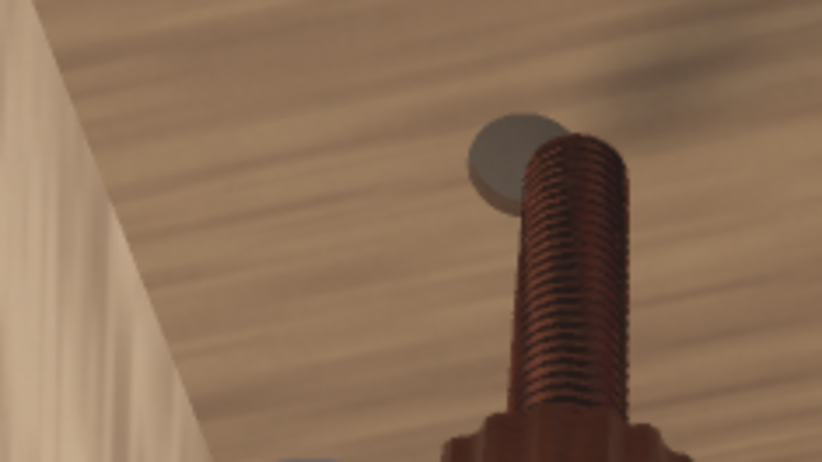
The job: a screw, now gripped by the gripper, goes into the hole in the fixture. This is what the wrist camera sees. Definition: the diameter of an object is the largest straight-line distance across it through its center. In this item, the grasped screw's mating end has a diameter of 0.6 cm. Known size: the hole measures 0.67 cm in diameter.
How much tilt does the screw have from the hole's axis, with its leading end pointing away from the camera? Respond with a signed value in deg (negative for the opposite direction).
0

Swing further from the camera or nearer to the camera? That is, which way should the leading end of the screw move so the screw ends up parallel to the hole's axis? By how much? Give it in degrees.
0°

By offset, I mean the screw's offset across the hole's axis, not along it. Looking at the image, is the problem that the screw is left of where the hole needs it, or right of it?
It's right of it.

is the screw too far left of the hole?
no

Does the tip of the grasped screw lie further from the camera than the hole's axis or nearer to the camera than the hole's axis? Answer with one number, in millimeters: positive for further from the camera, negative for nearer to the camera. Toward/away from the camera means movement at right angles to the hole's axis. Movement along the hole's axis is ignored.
-1.8

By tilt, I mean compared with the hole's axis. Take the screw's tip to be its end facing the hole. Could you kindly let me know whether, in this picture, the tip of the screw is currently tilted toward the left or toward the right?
The tip is tilted toward the left.

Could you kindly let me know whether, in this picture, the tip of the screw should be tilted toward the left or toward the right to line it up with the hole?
The tip should be tilted toward the right.
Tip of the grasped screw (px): (576, 178)
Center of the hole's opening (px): (526, 166)
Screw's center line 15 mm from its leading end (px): (571, 317)
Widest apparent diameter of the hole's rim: 118 px
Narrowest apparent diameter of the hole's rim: 104 px
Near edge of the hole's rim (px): (534, 113)
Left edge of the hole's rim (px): (467, 156)
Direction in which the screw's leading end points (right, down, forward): [-0.02, -0.54, 0.84]
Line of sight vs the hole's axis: 28°
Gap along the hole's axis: 3.8 mm
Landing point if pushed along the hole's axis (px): (581, 146)
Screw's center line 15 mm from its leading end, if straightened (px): (557, 315)
